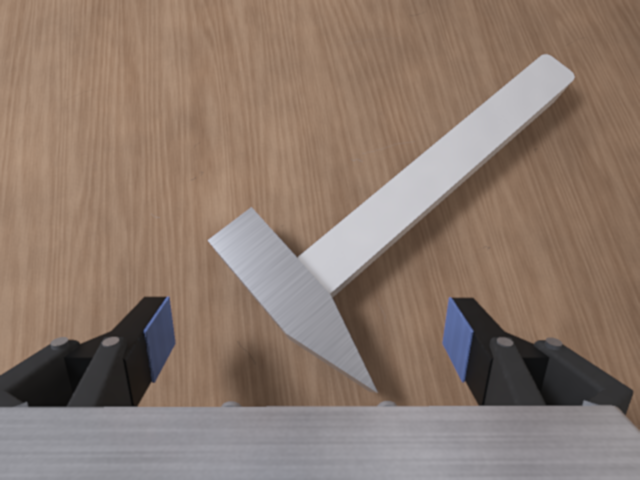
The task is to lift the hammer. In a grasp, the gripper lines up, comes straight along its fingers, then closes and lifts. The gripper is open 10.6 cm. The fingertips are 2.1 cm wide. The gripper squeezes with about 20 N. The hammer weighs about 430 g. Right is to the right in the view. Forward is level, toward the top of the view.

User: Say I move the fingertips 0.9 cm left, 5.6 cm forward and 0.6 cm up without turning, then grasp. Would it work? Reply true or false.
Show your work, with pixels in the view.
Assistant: Open fingertips: [162, 182] and [415, 184]
Their height above the table: 4.7 cm
Way in: clear.
Between the pads: nothing. They close 2.4 cm to the side of it.
Answer: false
